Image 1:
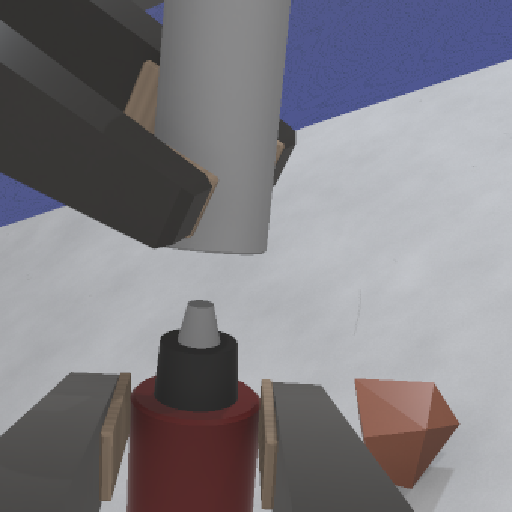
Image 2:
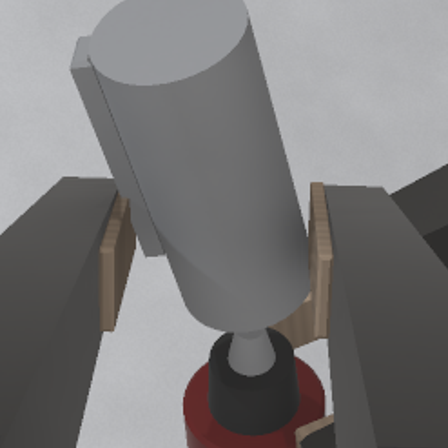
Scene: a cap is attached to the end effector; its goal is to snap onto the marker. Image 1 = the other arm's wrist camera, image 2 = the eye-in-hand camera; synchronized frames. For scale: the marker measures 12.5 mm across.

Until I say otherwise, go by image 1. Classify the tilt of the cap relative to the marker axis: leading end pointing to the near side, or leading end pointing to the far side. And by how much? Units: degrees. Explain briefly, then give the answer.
If it were straight, the cap would be seen about 75° from end-on
It's seen about 85° from end-on
Its back end leans 85 - 75 = 10° to the far side, so its leading end points to the near side
So: near side, 10°
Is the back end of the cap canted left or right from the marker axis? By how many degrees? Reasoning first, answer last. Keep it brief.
Leading end at (206, 247)
30 mm back along its center line: (225, 26)
If it were straight, that would be at (218, 24)
The difference has a component of 7.5 px right
At about 7.53 px/mm, that's 7.5 / 7.53 = 1.0 mm
Its back end leans asin(1.0 / 30) = 2° that way, so its leading end points left
So: right, 2°
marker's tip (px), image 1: (200, 303)
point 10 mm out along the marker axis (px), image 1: (204, 235)
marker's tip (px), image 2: (250, 328)
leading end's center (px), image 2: (248, 280)
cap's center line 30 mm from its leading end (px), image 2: (190, 99)
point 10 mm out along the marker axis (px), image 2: (246, 273)
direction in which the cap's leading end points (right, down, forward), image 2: [0.20, 0.69, 0.69]
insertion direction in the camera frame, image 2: [0.03, 0.74, 0.68]
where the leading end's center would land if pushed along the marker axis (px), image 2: (251, 325)
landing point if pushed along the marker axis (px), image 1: (203, 304)
